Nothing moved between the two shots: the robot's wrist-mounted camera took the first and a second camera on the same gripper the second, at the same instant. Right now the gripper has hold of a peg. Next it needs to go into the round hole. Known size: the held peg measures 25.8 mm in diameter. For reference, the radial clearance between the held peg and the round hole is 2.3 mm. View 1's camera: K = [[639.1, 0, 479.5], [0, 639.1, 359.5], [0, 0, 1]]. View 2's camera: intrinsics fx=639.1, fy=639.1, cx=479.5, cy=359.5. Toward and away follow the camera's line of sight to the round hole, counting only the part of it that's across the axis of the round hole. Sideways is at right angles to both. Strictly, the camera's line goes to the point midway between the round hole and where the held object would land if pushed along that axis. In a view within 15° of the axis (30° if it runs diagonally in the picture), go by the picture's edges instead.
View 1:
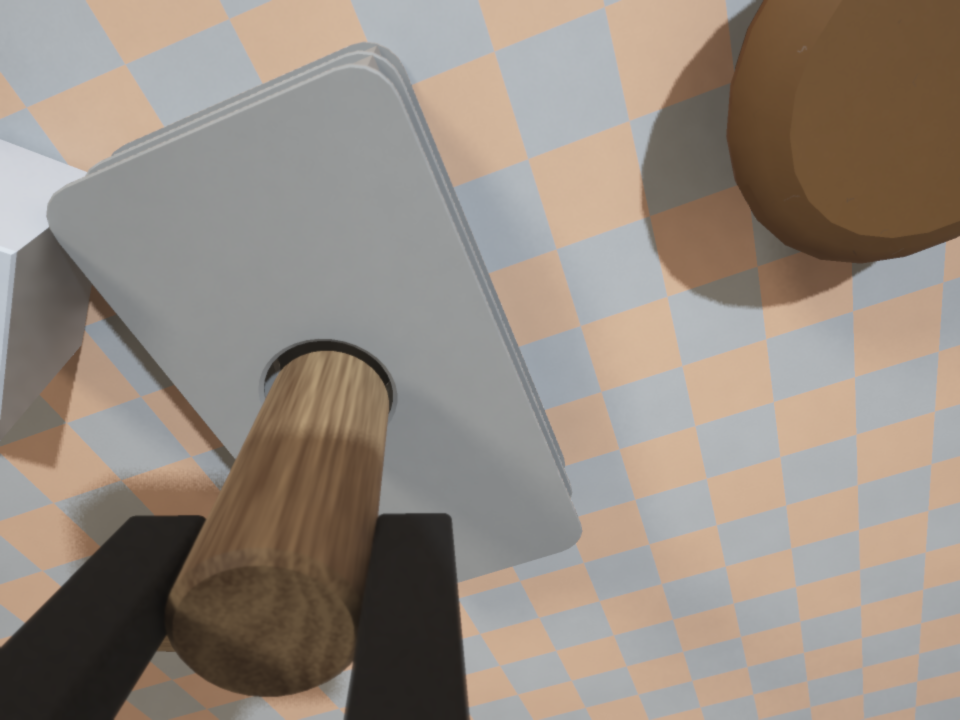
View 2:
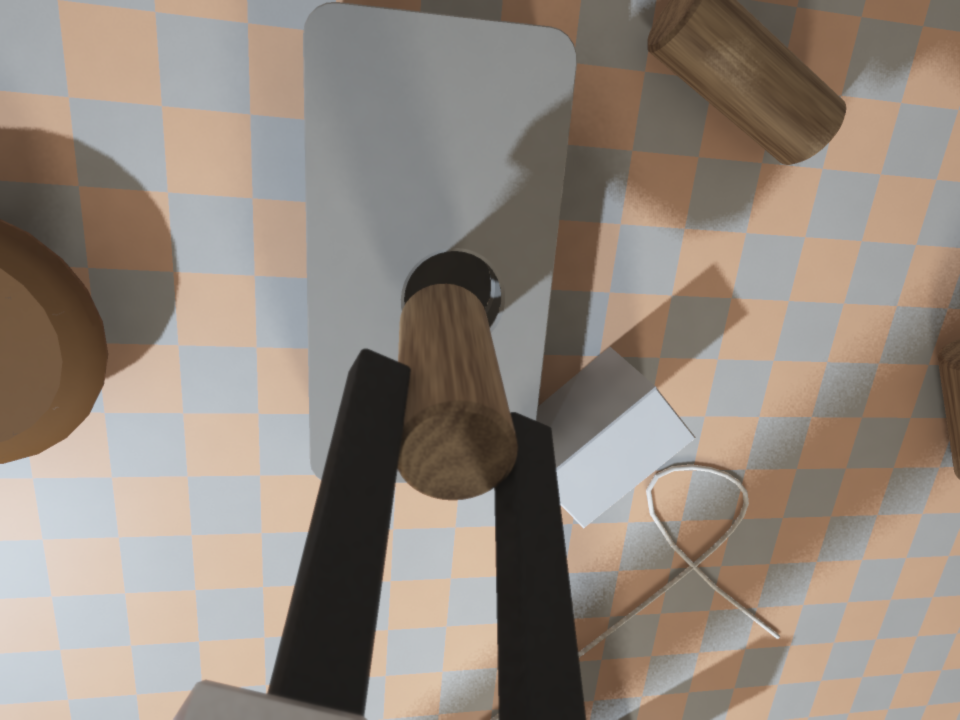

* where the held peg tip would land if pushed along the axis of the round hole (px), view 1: (336, 377)
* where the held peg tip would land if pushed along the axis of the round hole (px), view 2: (439, 313)
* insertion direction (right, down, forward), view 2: [-0.18, -0.34, 0.92]
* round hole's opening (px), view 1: (328, 396)
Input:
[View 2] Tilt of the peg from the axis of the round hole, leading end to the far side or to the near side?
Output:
near side
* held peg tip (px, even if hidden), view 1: (331, 401)
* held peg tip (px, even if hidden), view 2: (443, 322)
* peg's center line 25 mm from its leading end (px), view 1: (313, 463)
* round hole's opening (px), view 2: (453, 300)
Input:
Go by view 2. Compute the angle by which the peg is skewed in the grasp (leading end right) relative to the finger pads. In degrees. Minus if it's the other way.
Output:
0
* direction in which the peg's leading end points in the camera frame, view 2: [-0.09, -0.48, 0.87]
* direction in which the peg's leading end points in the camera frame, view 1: [-0.08, -0.40, 0.91]
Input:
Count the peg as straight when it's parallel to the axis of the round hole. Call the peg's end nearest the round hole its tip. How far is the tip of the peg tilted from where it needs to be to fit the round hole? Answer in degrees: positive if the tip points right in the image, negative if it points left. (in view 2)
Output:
+8°
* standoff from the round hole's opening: 9.3 mm
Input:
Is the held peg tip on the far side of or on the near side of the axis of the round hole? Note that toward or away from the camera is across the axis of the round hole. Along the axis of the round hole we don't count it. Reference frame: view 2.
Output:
far side
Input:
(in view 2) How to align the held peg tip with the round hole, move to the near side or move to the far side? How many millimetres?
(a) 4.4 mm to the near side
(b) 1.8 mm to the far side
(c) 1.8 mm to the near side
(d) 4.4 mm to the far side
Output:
c
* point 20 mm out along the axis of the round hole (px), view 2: (463, 318)
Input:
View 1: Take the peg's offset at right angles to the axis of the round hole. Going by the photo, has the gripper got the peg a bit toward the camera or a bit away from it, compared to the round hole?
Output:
A bit toward the camera, 6.0 mm.
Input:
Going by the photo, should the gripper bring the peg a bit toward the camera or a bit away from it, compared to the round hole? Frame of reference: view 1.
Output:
A bit away from the camera, 6.0 mm.
